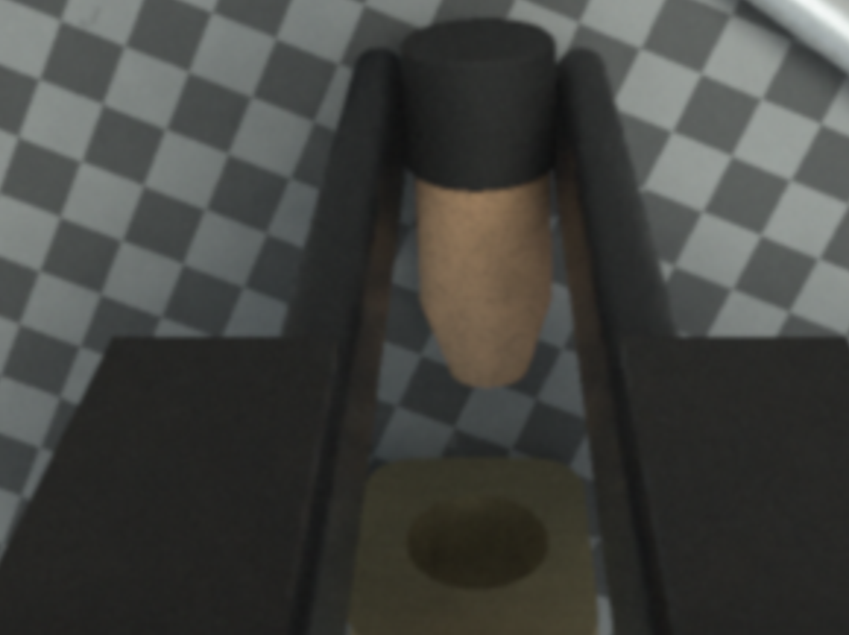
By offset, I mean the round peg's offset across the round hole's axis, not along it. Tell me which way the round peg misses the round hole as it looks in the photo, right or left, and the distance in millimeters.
Right, 1.5 millimeters
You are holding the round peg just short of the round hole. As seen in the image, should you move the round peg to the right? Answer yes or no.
No
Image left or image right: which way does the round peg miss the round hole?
Image right
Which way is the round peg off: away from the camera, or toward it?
away
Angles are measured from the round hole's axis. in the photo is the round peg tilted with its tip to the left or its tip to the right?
right
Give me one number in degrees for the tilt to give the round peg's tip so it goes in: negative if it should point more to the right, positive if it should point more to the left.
+2°
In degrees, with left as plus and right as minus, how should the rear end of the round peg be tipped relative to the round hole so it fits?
-2°
